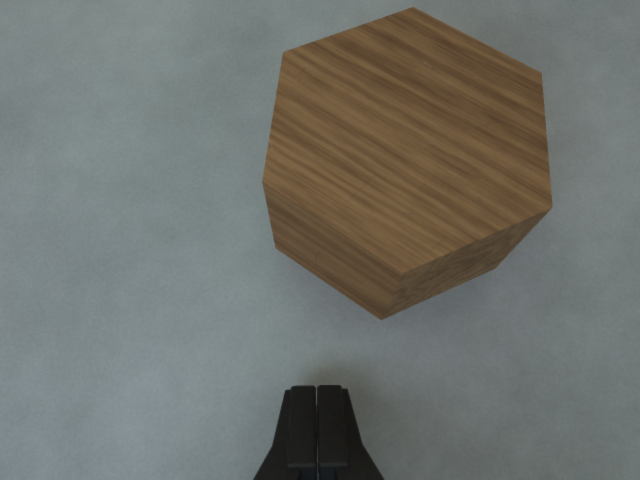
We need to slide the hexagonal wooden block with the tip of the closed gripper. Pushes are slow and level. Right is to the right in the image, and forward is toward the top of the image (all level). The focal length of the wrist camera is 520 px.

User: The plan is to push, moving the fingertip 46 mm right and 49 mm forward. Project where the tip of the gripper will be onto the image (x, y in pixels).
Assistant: (470, 240)

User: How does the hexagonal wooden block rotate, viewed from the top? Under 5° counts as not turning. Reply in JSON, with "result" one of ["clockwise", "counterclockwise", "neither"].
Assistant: {"result": "counterclockwise"}
